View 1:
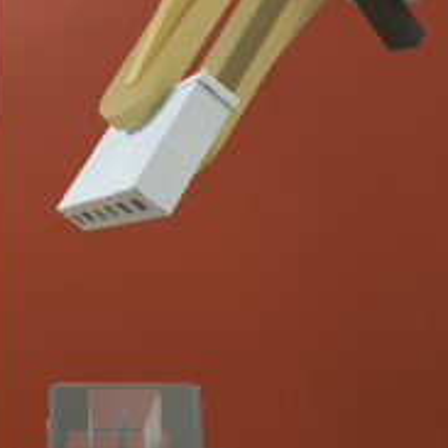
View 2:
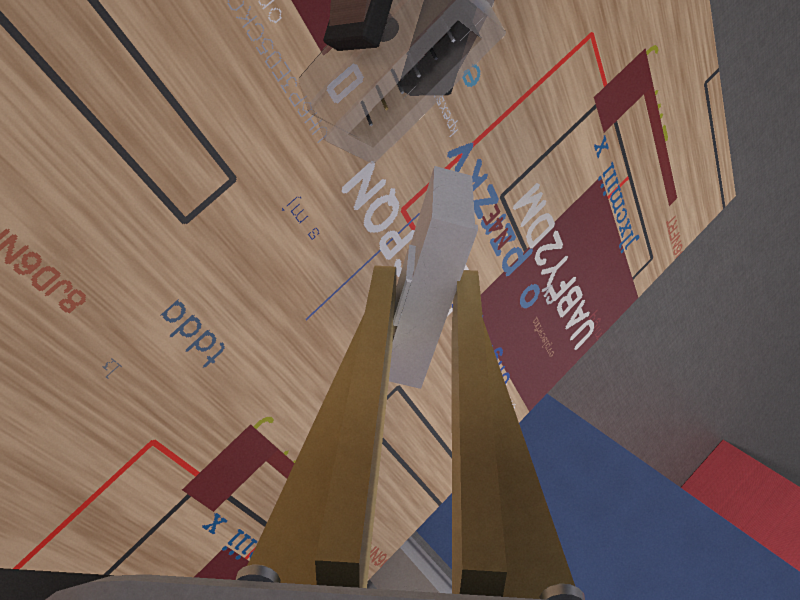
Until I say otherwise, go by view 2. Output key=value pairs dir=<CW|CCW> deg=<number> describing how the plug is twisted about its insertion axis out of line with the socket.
dir=CCW deg=27.8
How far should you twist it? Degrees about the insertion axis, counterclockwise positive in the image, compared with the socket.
-27.8
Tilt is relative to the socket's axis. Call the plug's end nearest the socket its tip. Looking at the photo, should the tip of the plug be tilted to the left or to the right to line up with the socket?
To the left.
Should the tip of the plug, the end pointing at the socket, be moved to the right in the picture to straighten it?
No
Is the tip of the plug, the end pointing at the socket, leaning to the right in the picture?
Yes
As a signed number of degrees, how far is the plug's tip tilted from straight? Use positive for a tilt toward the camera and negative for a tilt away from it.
-28.7°
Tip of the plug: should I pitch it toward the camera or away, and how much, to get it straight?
Toward, 28.7°
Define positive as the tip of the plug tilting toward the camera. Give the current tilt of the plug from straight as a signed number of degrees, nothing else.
-28.7
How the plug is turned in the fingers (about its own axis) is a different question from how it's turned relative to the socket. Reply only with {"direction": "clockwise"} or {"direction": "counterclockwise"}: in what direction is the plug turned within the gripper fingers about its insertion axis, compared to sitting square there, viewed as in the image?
{"direction": "clockwise"}
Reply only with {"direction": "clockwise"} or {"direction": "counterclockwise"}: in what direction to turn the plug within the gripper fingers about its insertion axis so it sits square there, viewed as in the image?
{"direction": "counterclockwise"}
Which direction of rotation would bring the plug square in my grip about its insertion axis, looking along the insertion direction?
Counterclockwise
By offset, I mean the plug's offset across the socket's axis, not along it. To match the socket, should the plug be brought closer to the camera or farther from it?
Closer
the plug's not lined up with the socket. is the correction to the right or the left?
to the right
